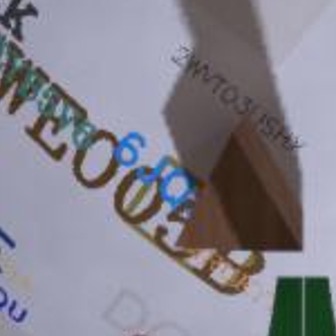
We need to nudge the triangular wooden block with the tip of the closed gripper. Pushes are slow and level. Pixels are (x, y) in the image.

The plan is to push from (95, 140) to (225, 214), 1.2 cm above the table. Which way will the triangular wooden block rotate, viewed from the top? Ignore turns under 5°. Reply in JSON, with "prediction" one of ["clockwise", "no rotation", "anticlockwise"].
{"prediction": "anticlockwise"}
